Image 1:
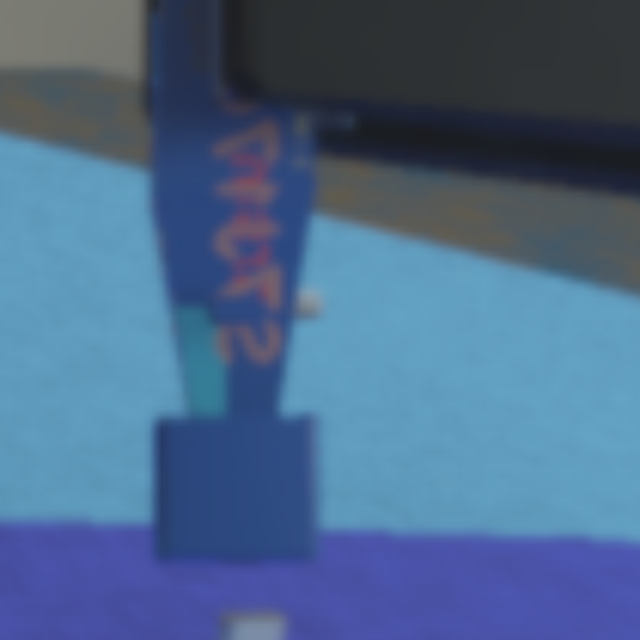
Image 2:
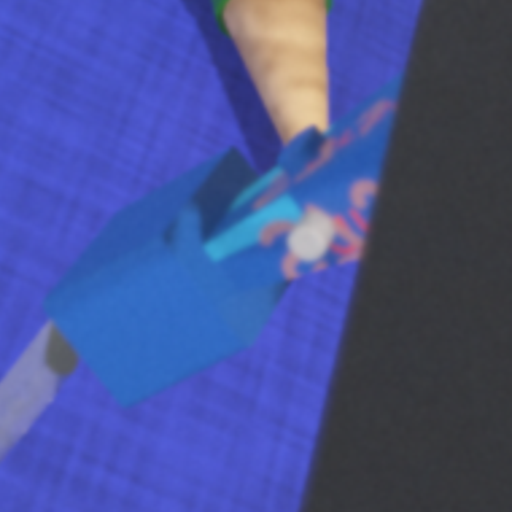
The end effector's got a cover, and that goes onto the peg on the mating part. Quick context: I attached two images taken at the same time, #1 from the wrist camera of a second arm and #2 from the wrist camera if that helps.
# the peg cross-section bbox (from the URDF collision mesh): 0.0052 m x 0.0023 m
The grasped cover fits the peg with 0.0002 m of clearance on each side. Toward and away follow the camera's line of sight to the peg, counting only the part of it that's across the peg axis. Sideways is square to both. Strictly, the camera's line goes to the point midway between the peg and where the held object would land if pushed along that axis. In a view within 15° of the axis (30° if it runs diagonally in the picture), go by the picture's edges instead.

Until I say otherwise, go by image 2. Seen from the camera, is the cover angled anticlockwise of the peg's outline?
No
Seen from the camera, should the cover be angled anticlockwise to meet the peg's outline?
Yes
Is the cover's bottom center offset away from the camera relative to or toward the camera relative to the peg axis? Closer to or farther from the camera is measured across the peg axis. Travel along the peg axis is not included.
away
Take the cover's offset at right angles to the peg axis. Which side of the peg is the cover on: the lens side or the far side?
the far side
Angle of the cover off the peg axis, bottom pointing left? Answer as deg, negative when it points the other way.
18
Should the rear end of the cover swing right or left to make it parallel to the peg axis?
left
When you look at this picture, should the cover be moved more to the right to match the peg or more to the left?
left
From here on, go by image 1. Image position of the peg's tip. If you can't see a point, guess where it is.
[252, 617]
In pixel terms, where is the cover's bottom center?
[235, 561]
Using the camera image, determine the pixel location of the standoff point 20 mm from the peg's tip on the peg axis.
[293, 353]
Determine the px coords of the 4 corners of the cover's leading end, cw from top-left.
[151, 563], [160, 561], [322, 559], [306, 561]
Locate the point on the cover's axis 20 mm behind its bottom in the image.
[232, 291]
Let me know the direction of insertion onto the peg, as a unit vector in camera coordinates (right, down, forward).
[-0.08, 0.94, 0.32]
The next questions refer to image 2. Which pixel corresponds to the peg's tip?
[65, 341]
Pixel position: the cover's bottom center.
[120, 307]
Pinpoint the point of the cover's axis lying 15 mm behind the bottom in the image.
[294, 213]
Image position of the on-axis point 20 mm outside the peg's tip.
[206, 164]
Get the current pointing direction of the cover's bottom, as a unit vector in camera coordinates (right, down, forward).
[-0.79, 0.46, 0.40]
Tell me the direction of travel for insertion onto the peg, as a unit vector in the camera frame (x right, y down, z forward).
[-0.54, 0.63, 0.55]
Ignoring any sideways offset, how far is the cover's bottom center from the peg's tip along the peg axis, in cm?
0.37 cm
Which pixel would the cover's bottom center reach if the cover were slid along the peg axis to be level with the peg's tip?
[95, 337]
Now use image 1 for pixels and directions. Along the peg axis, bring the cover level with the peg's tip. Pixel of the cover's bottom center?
[227, 609]
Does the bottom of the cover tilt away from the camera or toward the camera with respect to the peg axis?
toward
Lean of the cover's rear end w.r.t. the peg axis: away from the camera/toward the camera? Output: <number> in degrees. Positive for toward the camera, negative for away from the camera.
-17
